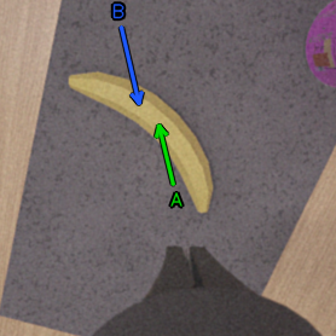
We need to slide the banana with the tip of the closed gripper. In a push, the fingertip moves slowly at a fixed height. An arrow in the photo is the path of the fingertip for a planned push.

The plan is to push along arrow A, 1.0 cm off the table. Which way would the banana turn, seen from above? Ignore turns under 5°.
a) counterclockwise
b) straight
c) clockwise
a
